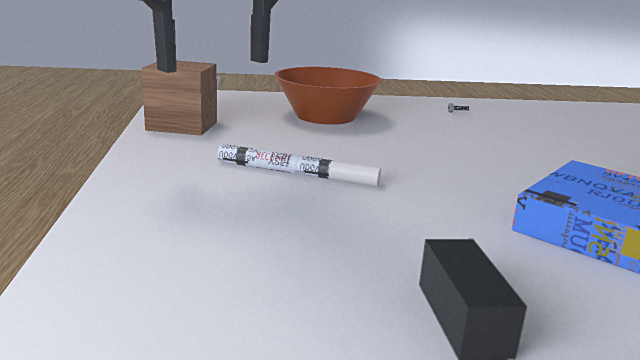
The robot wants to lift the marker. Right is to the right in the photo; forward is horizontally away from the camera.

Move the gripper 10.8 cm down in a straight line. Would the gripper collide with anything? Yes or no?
Yes
